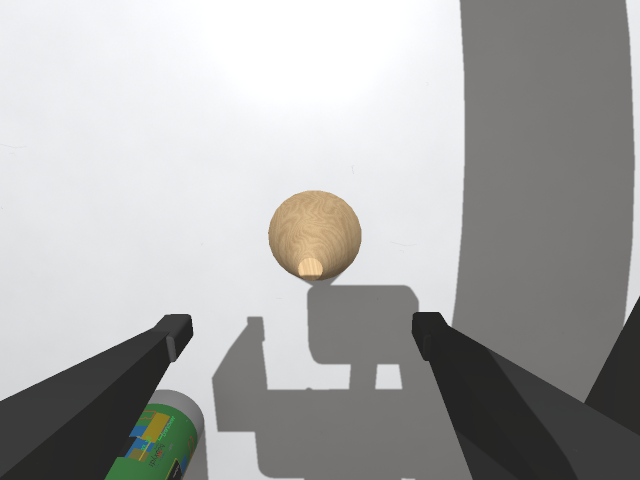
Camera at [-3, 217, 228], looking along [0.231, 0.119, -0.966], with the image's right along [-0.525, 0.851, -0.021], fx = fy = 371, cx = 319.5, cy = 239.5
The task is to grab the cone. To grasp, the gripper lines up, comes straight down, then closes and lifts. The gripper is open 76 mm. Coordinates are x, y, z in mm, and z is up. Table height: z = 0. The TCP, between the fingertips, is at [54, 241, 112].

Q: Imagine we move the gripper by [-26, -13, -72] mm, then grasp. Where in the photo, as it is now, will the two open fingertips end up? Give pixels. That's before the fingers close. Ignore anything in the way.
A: [242, 206] and [390, 204]

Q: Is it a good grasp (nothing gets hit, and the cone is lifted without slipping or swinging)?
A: No

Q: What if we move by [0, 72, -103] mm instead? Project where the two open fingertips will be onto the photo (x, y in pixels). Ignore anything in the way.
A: [350, 302] and [470, 301]

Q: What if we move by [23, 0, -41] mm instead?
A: [201, 321] and [363, 319]

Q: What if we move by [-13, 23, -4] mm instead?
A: [271, 322] and [484, 320]

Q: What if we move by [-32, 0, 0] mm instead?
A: [236, 249] and [469, 247]
